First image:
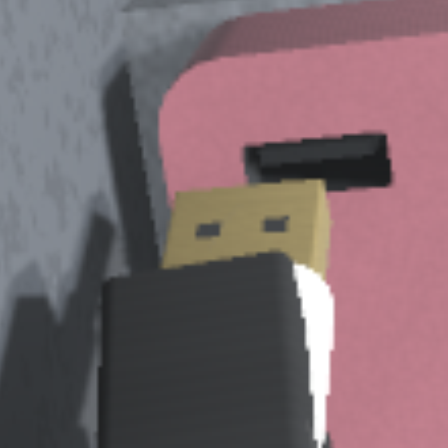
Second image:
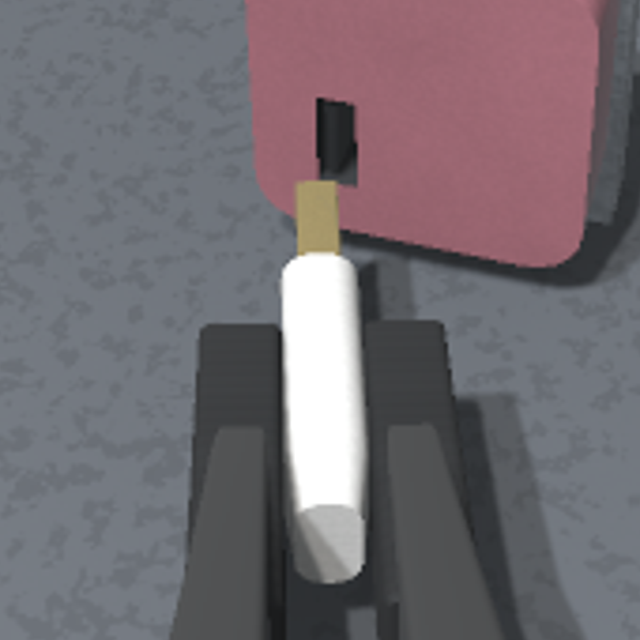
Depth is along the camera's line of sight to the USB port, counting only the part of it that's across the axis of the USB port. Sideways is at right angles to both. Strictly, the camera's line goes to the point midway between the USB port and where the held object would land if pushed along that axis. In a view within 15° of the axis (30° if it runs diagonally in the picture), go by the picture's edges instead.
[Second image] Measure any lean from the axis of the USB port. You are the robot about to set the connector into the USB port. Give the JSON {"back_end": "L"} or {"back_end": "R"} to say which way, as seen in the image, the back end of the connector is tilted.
{"back_end": "R"}
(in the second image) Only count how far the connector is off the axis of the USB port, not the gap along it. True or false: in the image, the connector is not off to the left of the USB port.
True
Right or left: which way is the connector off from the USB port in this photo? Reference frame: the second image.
It's off to the right.
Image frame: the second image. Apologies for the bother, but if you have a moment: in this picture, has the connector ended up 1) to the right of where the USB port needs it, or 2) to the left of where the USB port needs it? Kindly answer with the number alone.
1
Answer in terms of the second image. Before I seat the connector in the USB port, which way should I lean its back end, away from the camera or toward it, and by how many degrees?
Away from the camera, by 6 degrees.
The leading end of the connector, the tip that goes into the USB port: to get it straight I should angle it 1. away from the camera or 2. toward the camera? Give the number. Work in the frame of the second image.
2
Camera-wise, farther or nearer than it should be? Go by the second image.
Farther
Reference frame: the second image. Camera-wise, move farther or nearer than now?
Nearer
